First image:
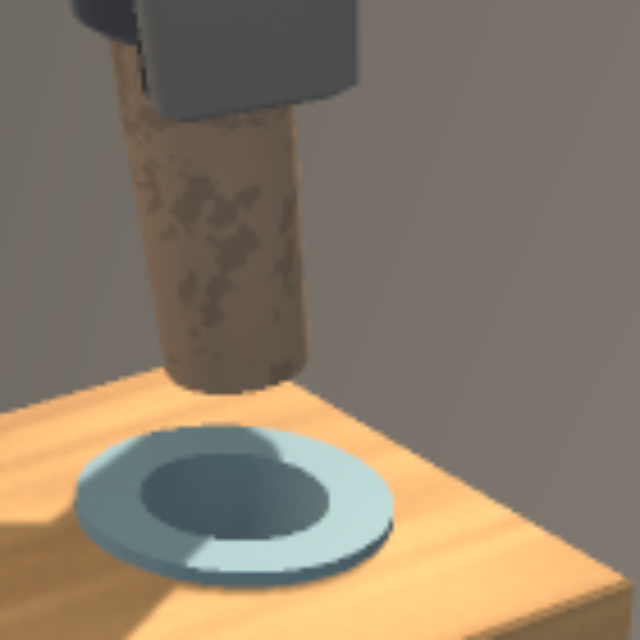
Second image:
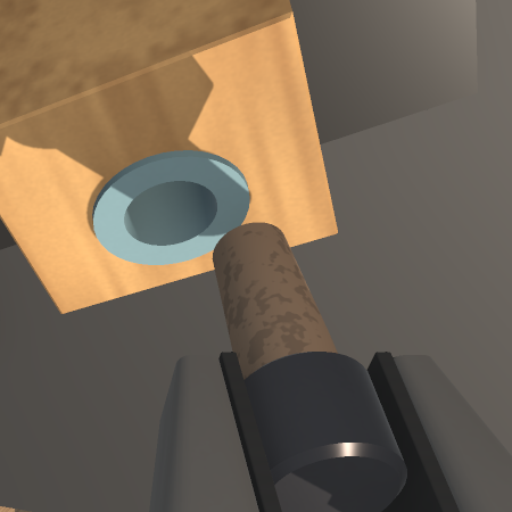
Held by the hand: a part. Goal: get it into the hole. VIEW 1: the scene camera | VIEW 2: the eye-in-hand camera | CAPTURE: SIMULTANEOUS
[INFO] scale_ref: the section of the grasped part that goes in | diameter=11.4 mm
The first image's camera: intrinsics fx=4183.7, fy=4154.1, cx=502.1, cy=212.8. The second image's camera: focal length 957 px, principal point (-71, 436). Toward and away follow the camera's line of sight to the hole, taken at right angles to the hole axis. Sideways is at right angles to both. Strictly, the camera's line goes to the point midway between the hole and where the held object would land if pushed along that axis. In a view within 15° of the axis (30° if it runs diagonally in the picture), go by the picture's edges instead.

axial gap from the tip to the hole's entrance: 5 mm
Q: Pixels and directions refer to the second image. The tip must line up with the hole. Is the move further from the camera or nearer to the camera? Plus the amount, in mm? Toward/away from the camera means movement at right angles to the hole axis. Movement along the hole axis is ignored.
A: nearer, 6 mm
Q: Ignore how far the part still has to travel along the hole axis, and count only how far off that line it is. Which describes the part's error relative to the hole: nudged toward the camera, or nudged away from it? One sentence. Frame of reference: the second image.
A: It's nudged away from the camera.
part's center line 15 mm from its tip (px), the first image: (213, 159)
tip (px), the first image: (237, 361)
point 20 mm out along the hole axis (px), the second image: (189, 333)
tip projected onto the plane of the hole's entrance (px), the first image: (233, 423)
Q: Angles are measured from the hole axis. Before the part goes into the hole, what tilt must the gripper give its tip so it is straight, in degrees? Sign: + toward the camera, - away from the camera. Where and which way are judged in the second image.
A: +9°
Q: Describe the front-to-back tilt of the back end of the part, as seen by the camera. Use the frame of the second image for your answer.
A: Leaning toward the camera
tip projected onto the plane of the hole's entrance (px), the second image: (243, 225)
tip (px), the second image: (249, 251)
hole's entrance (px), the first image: (235, 496)
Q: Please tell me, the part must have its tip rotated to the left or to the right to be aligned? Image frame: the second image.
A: To the right.
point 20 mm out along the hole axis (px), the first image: (253, 217)
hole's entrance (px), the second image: (170, 214)
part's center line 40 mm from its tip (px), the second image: (328, 488)
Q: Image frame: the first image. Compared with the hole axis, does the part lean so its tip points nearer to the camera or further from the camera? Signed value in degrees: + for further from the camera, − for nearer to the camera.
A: 2
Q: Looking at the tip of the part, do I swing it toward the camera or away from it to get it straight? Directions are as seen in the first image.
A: Toward
